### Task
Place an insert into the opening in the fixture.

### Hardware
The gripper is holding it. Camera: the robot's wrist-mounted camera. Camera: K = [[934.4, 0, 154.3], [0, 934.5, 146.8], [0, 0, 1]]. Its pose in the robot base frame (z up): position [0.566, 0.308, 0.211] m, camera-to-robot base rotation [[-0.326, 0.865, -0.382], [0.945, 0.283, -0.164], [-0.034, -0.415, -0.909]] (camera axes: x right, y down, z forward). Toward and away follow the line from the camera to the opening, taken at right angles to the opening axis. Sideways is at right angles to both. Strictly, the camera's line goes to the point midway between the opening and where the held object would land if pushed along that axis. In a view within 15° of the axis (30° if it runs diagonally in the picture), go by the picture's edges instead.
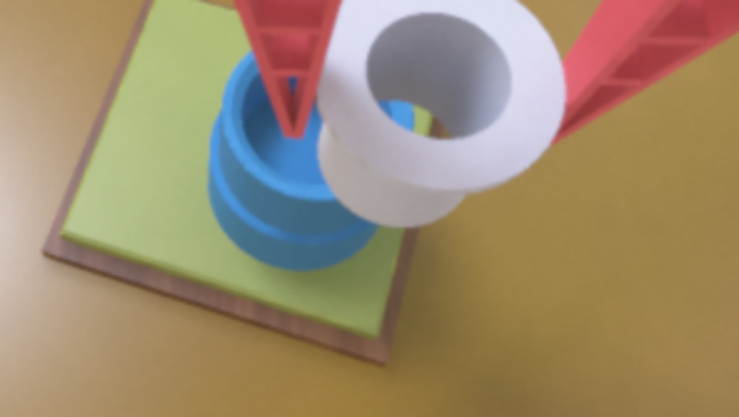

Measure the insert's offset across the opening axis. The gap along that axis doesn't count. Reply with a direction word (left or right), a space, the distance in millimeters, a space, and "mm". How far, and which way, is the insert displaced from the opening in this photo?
right 15.6 mm

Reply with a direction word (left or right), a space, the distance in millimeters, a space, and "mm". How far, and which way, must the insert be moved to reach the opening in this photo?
left 15.6 mm

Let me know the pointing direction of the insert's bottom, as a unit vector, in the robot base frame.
[0.00, -0.01, -1.00]

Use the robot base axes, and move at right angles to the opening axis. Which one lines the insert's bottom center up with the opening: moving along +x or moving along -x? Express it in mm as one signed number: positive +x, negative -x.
-13.5

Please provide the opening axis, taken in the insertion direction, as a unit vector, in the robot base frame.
[0.00, 0.00, -1.00]

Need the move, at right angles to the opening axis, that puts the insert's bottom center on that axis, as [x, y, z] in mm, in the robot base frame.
[-13.5, -14.7, 0.0]

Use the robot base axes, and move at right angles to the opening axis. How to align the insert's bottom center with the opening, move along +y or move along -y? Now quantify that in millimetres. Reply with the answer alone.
-y, 14.7 mm

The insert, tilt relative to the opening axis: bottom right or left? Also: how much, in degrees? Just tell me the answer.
left, 1°

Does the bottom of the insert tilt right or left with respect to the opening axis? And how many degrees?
left, 1°

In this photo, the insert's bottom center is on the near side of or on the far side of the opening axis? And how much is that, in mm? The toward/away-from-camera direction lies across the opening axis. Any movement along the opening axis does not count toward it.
near side, 12.4 mm
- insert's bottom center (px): x=395, y=154
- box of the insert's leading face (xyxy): [318, 86, 473, 227]
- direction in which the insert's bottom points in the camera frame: [0.02, 0.41, 0.91]
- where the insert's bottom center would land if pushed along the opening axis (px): x=375, y=194
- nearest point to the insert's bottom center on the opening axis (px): x=330, y=64
